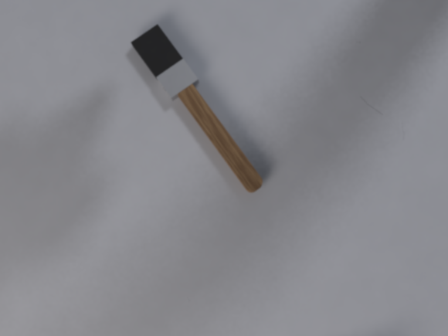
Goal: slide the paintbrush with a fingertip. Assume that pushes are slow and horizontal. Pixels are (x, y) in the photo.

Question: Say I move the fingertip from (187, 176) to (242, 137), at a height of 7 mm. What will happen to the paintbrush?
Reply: It slides, and turns counterclockwise by about 15° (seen from above).
